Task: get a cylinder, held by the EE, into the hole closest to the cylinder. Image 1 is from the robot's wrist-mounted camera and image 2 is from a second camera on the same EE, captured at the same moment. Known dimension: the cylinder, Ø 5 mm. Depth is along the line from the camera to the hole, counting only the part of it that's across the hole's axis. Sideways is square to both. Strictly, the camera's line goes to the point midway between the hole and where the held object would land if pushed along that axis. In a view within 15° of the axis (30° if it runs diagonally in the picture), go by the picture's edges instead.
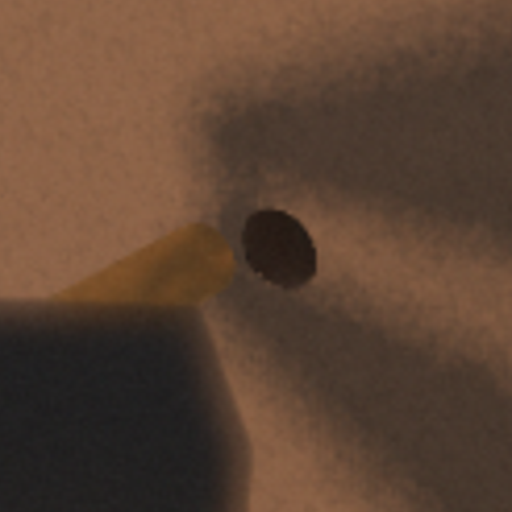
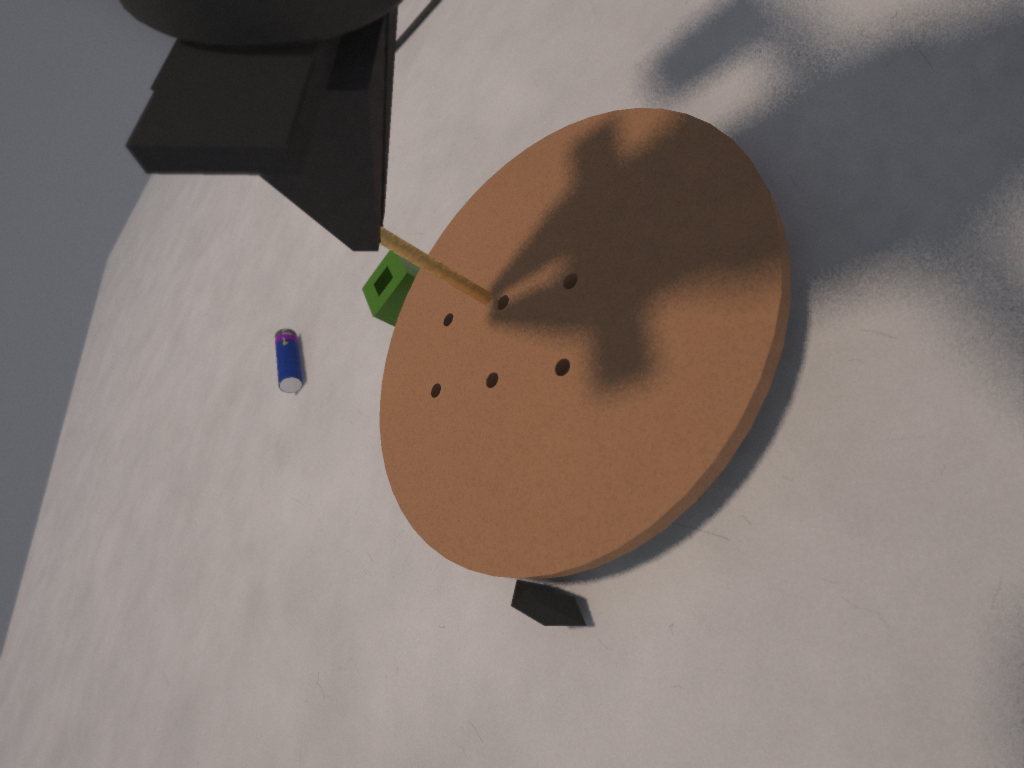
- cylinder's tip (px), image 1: x=204, y=257
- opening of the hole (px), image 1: x=279, y=249
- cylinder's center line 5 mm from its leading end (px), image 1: x=162, y=280
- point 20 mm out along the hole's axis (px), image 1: x=123, y=363
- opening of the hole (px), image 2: x=502, y=302
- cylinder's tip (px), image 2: x=487, y=298
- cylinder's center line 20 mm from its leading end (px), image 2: x=444, y=273
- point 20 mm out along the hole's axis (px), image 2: x=463, y=278
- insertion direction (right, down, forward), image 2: [0.66, 0.32, 0.67]
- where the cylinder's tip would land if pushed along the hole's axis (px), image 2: x=496, y=304
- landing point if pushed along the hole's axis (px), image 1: x=243, y=230

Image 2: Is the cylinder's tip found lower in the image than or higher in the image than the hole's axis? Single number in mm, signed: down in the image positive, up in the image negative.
+1.8

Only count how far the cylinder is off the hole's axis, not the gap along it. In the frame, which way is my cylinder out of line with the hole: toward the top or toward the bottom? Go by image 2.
bottom

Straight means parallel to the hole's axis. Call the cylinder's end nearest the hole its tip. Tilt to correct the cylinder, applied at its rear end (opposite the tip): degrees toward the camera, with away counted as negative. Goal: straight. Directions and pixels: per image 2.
4°

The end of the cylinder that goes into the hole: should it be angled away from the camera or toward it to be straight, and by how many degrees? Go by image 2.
Away from the camera, 4°

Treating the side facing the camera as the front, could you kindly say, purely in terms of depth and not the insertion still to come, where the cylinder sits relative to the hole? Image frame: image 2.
Behind it

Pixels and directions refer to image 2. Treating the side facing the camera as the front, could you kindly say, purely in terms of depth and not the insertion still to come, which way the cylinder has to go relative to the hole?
Toward the front
